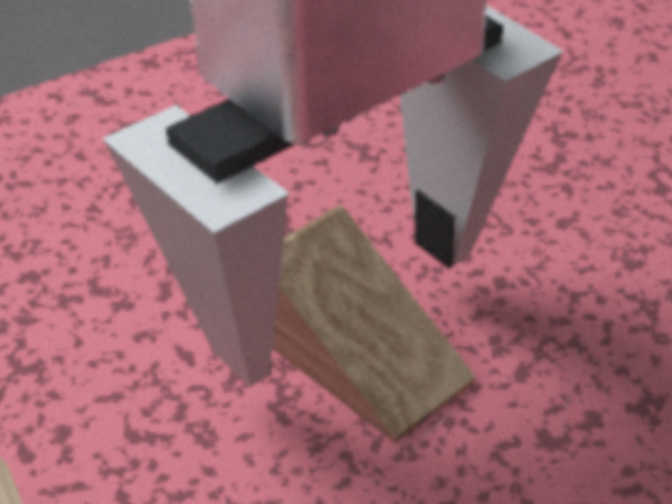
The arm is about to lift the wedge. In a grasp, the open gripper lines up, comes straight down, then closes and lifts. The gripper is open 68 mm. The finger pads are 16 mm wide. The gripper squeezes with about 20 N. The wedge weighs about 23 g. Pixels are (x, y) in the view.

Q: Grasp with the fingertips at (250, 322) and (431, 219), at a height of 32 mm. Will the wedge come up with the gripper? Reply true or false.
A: false
